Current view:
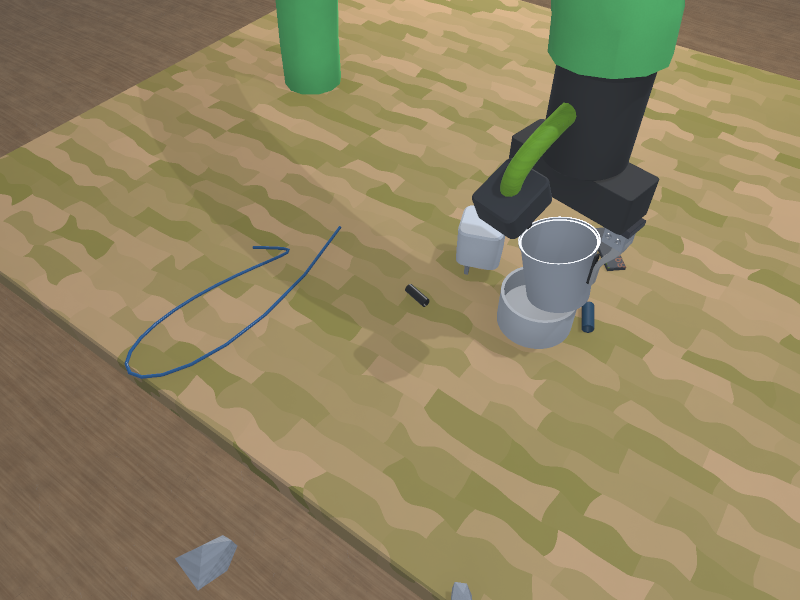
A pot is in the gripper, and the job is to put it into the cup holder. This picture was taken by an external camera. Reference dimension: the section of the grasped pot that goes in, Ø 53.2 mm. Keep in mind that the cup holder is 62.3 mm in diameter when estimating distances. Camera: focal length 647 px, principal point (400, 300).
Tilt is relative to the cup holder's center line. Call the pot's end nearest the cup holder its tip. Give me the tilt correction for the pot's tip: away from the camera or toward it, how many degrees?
Away from the camera, 5°
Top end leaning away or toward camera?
away
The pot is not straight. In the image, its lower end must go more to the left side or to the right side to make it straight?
left
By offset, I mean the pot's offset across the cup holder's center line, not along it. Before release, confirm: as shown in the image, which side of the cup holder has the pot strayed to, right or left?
Right
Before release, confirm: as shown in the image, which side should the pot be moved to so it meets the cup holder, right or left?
Left
